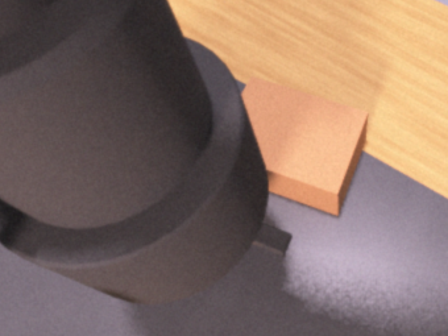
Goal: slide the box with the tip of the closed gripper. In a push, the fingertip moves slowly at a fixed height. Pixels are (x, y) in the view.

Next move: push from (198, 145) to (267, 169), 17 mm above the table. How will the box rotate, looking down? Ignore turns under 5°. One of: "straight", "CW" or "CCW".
CCW

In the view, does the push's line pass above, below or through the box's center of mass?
Below it

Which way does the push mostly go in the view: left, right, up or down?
right
